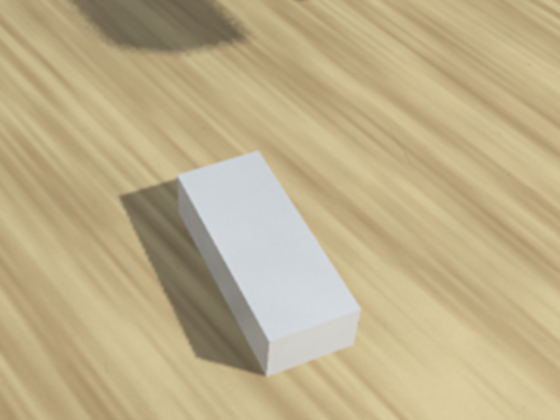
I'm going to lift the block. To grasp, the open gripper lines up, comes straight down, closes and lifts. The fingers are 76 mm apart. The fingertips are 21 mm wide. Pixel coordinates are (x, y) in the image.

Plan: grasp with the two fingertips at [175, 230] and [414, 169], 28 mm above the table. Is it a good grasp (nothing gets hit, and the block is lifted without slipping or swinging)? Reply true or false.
false
